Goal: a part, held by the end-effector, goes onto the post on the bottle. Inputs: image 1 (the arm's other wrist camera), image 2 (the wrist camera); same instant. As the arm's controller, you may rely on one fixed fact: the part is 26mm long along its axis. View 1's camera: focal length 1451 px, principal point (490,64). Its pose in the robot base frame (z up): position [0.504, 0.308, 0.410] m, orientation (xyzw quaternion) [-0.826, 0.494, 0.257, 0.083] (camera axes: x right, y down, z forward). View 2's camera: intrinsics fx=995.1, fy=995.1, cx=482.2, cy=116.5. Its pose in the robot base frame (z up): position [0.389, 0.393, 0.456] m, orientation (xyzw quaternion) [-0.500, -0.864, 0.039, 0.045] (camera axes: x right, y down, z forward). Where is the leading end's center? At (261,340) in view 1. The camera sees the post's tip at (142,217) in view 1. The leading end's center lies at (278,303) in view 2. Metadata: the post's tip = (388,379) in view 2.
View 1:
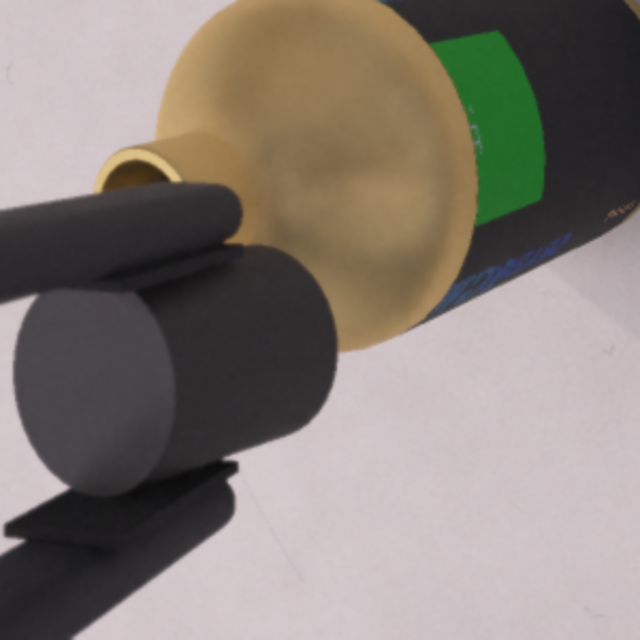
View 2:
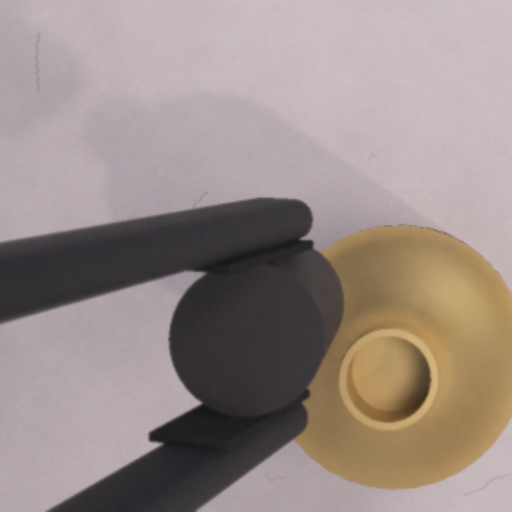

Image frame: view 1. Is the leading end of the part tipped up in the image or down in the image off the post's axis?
down
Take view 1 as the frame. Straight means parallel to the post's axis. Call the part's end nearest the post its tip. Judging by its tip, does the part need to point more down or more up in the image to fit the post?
up
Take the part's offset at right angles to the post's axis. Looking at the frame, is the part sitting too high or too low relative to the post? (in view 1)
Too low
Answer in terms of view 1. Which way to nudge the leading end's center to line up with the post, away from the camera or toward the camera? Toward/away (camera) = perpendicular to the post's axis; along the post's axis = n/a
away
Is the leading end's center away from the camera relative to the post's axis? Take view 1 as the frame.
no
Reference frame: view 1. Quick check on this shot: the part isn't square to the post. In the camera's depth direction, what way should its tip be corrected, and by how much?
Toward the camera, 3°
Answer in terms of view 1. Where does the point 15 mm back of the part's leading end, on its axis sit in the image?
(167,364)
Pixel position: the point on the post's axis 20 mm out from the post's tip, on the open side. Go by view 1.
(6,257)
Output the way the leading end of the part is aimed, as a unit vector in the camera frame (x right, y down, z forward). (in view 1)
[0.50, 0.01, 0.86]
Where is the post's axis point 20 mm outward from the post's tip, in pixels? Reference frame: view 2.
(381,399)
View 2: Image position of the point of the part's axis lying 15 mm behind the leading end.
(261,323)
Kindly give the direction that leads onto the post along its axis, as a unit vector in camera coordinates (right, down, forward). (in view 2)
[-0.04, 0.11, 0.99]
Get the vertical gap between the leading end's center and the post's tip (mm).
1.4
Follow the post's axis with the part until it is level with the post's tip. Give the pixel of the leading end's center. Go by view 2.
(280,302)
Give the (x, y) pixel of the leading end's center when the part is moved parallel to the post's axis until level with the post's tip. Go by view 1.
(269,337)
